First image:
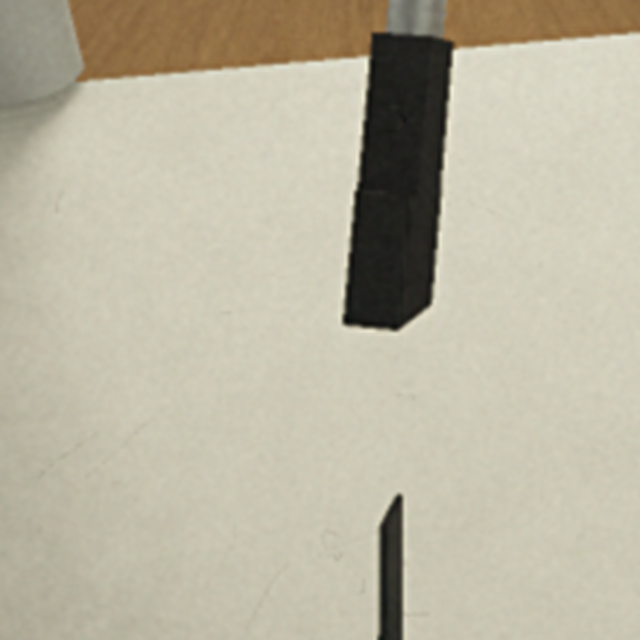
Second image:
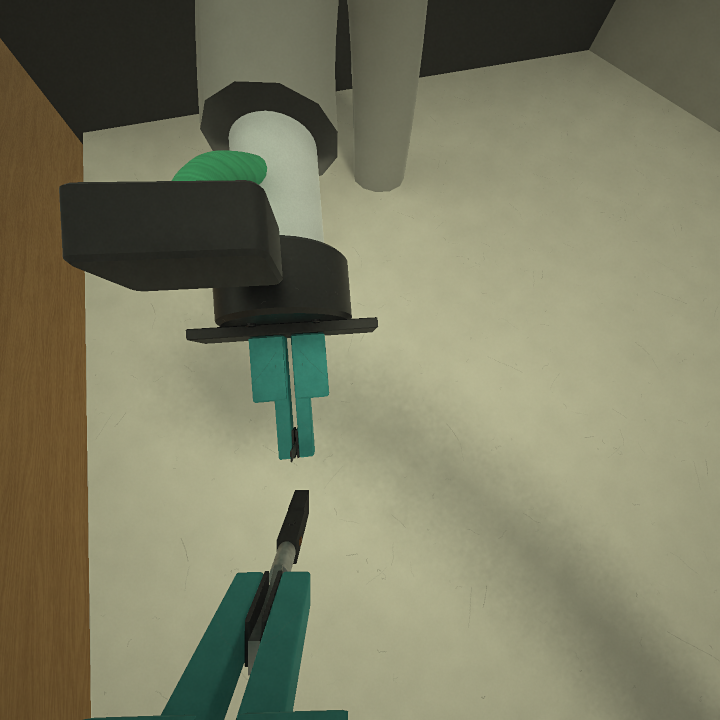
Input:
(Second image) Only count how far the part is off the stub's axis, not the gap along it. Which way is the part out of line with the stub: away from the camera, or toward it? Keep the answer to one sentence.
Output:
It is out of line away from the camera.
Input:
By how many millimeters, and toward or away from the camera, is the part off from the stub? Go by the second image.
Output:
14.0 mm away from the camera.
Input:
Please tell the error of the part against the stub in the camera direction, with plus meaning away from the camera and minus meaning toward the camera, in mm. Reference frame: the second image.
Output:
+14.0 mm
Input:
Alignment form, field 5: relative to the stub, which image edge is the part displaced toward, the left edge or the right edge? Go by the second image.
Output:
Right edge
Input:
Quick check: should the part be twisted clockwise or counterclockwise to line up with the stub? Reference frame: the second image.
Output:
counterclockwise
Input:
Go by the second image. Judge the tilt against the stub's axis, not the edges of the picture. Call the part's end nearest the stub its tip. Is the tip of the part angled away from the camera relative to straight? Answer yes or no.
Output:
no
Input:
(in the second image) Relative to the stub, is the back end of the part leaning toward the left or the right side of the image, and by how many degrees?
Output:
Toward the left side, 3 degrees
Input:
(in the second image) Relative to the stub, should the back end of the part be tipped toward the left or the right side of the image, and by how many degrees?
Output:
Toward the right side, 3 degrees
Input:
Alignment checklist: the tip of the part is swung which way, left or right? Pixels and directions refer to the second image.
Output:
right
